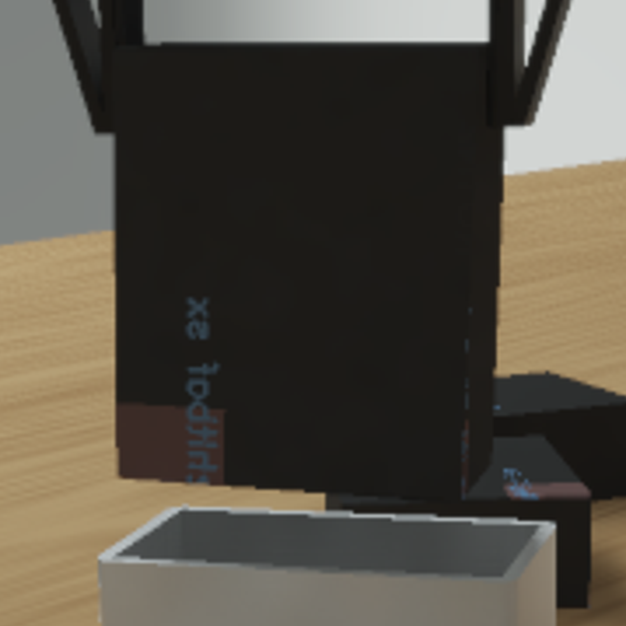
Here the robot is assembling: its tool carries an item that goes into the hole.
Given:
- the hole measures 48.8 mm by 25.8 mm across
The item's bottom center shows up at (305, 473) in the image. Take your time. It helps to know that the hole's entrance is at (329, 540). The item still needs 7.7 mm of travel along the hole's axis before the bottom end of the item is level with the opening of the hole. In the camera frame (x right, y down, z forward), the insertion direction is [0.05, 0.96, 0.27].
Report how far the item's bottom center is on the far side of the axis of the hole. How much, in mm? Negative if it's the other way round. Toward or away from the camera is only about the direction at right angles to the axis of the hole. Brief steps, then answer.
Bottom at (305, 473), hole at (329, 540)
Gap along the axis ≈ 7.7 mm
Pushed straight in, it lands at (307, 532)
Its miss has a component of 9.1 px away from the camera
Scale that way ≈ 1.93 px/mm
Offset = 9.1 / 1.93 = 4.7 mm
Final answer: 4.7
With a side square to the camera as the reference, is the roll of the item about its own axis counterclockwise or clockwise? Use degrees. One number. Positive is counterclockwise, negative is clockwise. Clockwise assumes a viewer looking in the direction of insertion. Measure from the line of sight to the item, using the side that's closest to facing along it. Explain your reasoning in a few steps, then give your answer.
Across its bottom, its midline runs from (147, 462) to (473, 485)
Square to the camera, that would run from (138, 471) to (475, 475)
So it's rolled about 14° clockwise
Final answer: -14
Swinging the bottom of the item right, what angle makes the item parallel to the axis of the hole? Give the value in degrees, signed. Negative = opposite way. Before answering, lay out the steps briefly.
Bottom at (305, 473)
50 mm back along its center line: (312, 69)
If it were straight, that would be at (296, 70)
The difference has a component of 16.2 px right
At about 8.3 px/mm, that's 16.2 / 8.3 = 2.0 mm
Its rear end leans asin(2.0 / 50) = 2° that way, so its bottom points left
Final answer: 2
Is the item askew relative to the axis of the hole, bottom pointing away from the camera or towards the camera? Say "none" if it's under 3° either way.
none
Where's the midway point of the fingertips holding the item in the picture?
(309, 129)
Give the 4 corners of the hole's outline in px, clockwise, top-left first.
(112, 557), (181, 509), (541, 524), (501, 577)
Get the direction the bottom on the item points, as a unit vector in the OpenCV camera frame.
[0.01, 0.96, 0.28]
